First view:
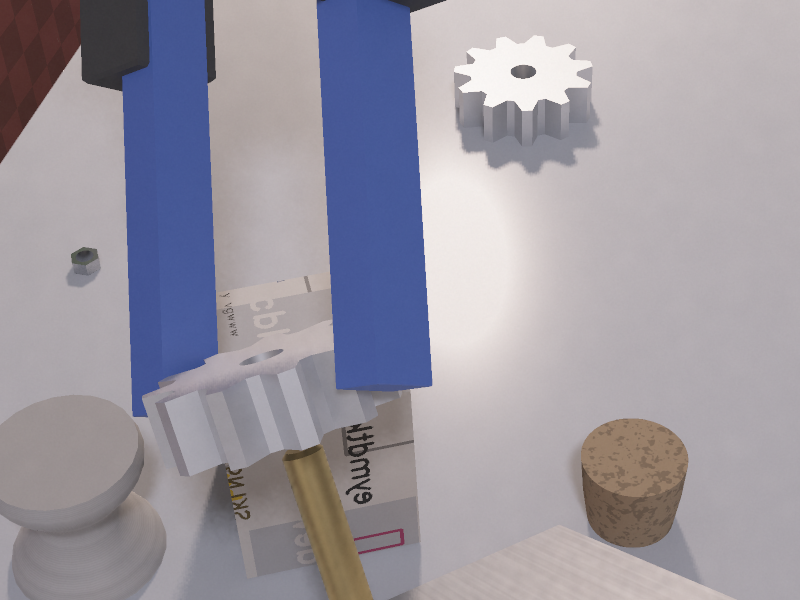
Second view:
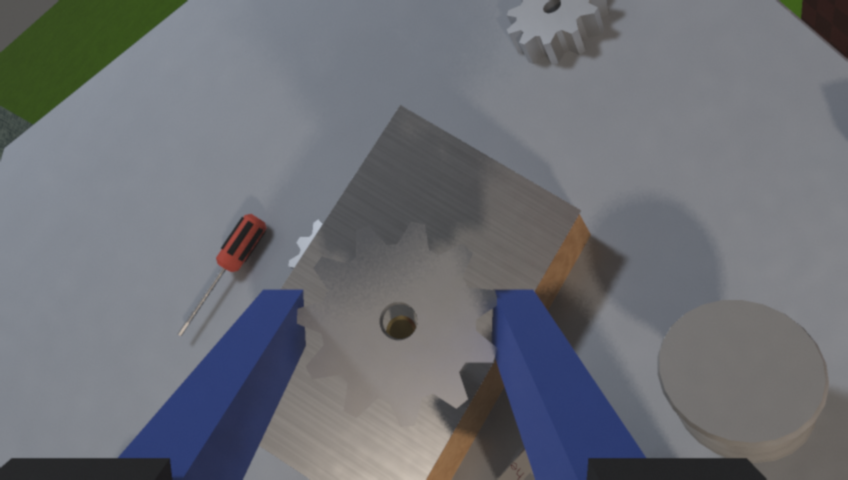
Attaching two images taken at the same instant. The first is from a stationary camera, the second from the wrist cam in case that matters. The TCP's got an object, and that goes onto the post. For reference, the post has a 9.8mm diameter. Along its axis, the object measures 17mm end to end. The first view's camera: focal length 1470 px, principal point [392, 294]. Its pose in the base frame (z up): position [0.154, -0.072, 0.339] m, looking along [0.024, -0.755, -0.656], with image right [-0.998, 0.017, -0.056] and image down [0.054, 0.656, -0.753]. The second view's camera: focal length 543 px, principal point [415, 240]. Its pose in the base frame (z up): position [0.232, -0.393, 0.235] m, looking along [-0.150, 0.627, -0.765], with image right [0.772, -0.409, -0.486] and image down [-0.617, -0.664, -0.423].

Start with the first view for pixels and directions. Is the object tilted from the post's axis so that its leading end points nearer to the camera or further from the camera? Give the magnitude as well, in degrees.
0.0°
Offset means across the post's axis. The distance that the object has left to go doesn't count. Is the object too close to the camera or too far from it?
Too close
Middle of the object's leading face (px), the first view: [284, 427]
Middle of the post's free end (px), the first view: [300, 447]
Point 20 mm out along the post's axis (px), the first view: [273, 365]
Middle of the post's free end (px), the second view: [401, 331]
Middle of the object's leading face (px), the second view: [400, 321]
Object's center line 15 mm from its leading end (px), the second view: [398, 321]
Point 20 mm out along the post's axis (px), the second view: [399, 331]
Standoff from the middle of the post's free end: 6.2 mm
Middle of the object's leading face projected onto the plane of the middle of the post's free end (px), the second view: [400, 321]
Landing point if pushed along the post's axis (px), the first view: [293, 452]
